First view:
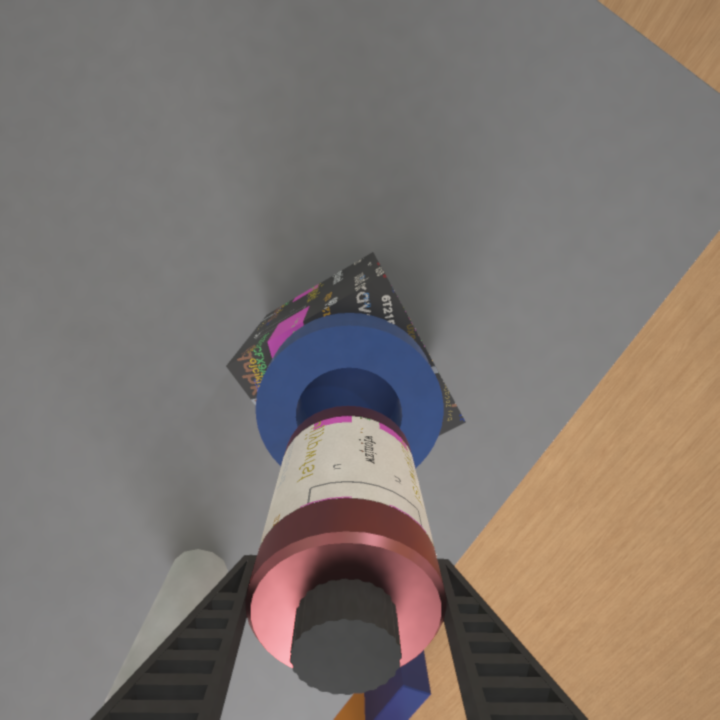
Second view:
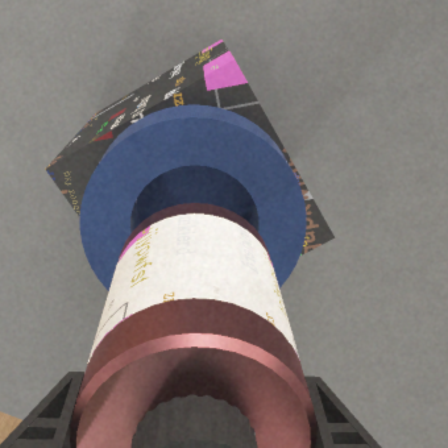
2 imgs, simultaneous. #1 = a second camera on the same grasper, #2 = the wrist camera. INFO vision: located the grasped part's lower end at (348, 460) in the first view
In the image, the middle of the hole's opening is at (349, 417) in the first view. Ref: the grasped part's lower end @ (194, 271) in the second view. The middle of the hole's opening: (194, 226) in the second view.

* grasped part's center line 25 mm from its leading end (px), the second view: (194, 309)
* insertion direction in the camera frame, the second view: [-0.03, -0.26, 0.97]
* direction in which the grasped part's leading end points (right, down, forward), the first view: [-0.02, -0.35, 0.94]
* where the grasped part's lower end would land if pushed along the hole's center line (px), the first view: (348, 417)
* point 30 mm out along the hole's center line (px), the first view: (348, 445)
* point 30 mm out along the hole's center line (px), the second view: (194, 258)
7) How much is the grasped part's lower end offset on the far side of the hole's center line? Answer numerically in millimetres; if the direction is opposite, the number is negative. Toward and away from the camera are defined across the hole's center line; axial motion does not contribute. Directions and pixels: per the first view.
+1
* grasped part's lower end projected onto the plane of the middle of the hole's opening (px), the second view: (195, 225)
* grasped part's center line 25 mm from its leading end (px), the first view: (348, 494)
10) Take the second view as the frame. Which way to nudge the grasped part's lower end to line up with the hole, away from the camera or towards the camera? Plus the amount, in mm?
1 mm away
